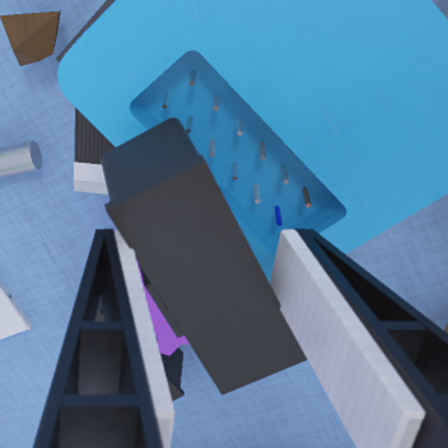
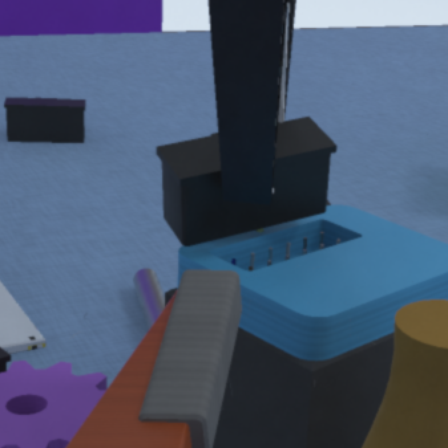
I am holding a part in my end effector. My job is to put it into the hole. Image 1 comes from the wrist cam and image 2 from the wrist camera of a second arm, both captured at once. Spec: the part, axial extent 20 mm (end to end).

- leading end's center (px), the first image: (186, 223)
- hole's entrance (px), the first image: (237, 159)
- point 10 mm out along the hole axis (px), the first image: (238, 185)
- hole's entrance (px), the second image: (288, 243)
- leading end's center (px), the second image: (246, 214)
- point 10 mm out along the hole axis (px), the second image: (290, 205)
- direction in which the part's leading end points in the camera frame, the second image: [-0.09, 0.79, 0.61]
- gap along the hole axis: 4 mm
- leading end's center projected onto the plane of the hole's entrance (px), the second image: (245, 229)
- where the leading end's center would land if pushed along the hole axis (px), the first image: (187, 212)

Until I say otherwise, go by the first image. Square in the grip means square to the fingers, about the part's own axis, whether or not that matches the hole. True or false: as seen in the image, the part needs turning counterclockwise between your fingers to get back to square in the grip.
False

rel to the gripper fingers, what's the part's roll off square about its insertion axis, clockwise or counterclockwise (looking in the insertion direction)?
counterclockwise

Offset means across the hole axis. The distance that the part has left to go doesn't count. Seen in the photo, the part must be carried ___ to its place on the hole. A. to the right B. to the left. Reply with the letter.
A

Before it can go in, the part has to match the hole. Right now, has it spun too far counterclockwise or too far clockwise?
clockwise

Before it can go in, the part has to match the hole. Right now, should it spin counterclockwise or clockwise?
counterclockwise

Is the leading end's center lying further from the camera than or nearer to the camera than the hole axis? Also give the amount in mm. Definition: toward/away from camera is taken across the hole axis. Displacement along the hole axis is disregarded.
11 mm further

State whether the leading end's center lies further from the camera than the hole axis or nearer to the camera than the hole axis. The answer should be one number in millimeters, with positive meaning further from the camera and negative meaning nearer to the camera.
11

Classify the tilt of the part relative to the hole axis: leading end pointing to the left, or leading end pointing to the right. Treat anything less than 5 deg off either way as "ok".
left

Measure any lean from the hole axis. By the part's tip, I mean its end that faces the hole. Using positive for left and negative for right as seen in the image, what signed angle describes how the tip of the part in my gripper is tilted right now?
15°
